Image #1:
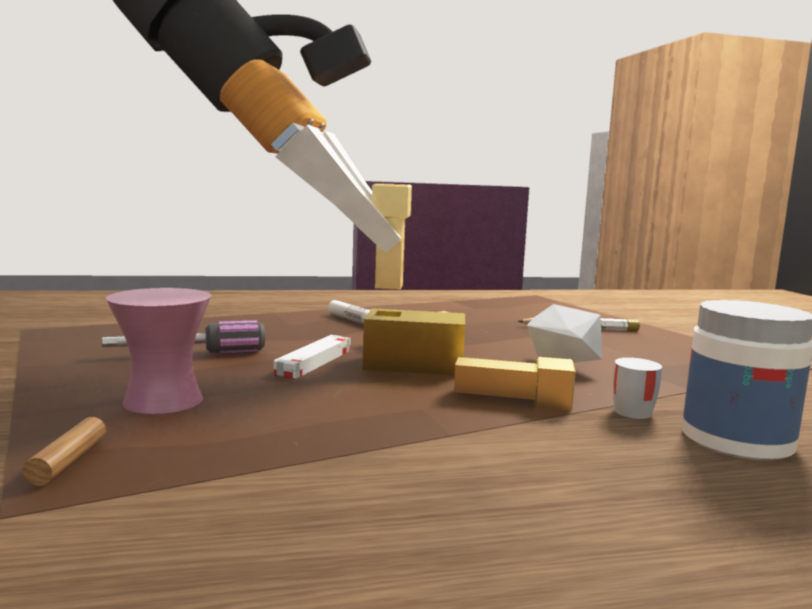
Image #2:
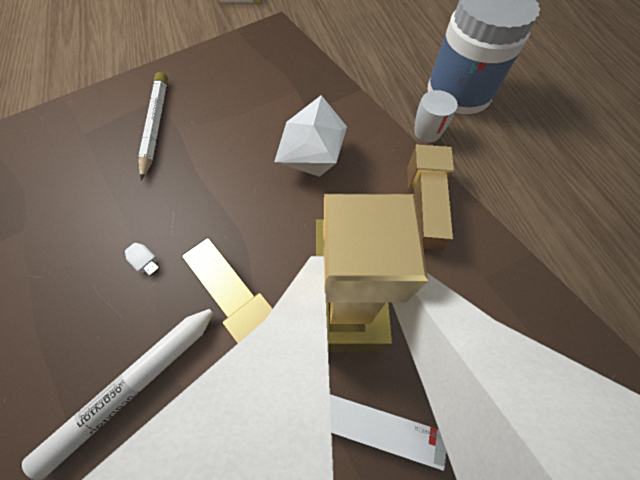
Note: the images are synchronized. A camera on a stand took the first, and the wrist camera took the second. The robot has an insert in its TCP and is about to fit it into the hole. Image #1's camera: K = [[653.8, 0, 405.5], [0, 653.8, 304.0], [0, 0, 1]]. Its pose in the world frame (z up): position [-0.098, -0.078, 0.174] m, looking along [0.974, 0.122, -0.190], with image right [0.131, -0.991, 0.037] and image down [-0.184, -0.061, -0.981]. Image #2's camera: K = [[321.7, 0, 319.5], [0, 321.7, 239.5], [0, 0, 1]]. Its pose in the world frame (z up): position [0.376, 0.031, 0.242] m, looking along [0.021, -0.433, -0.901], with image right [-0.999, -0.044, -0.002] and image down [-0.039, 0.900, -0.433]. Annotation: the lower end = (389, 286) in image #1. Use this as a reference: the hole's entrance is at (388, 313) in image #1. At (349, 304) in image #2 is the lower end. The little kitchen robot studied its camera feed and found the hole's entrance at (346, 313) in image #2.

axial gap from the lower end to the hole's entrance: 20.0 mm
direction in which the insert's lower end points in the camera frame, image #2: [0.00, 0.43, 0.90]
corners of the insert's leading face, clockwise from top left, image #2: (330, 285), (368, 285), (370, 324), (330, 324)
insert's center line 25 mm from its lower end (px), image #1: (390, 252)
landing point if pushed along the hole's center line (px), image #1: (388, 313)

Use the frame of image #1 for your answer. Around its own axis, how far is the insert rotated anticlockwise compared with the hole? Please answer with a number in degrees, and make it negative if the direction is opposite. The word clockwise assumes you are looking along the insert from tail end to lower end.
0
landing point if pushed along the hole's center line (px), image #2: (346, 314)
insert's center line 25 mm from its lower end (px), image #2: (355, 288)
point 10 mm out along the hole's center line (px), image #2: (348, 309)
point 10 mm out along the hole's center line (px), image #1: (388, 300)
